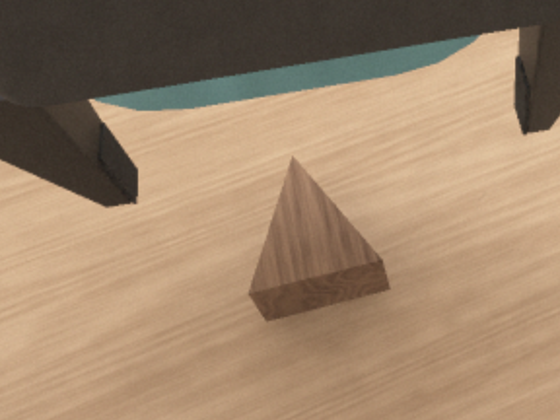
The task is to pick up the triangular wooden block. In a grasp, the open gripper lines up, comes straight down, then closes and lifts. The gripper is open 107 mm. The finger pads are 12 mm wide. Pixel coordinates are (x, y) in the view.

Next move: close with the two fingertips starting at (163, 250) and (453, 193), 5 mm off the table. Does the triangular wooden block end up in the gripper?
Yes
